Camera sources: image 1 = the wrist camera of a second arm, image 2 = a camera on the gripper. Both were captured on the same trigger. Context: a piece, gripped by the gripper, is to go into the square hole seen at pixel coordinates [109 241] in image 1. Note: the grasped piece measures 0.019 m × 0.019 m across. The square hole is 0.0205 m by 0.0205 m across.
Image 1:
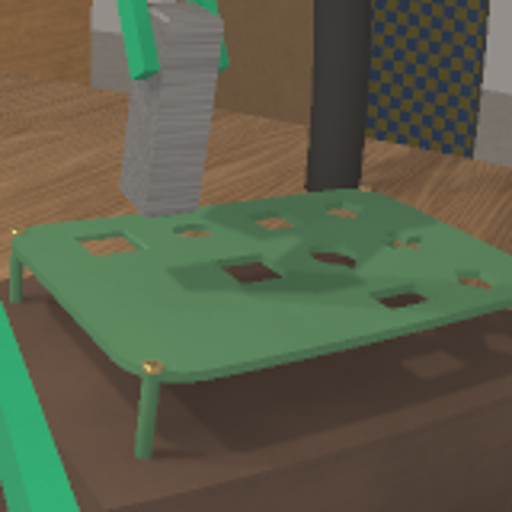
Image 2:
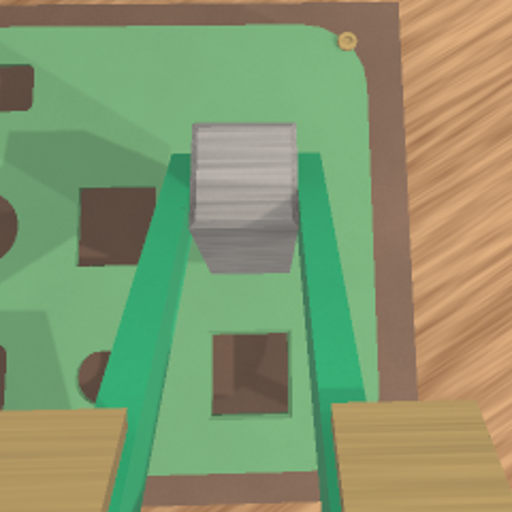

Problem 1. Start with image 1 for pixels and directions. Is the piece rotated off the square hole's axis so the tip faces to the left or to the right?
left
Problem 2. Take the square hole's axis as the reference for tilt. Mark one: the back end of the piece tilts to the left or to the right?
right
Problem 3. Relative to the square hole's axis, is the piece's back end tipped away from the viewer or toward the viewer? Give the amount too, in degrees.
8° toward
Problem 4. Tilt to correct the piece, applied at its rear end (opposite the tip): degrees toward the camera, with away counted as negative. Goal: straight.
-8°
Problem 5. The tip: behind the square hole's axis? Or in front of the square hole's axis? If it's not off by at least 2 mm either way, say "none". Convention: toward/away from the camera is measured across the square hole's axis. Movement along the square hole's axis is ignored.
in front
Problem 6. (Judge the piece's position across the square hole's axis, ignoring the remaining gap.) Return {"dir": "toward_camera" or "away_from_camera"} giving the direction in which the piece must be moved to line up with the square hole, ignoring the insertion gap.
{"dir": "away_from_camera"}
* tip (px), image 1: [157, 203]
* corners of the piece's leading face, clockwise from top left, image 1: [123, 194], [168, 189], [191, 212], [145, 218]
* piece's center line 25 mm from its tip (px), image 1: [167, 132]
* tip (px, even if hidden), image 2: [250, 235]
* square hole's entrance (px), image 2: [249, 374]
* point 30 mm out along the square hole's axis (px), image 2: [246, 394]
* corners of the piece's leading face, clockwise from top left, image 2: [217, 202], [283, 201], [284, 268], [216, 269]
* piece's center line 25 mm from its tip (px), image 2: [248, 215]
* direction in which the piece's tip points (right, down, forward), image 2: [-0.04, 0.39, 0.92]
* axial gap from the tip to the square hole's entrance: 26.4 mm
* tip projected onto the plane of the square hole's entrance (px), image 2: [253, 236]
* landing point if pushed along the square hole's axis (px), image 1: [151, 279]
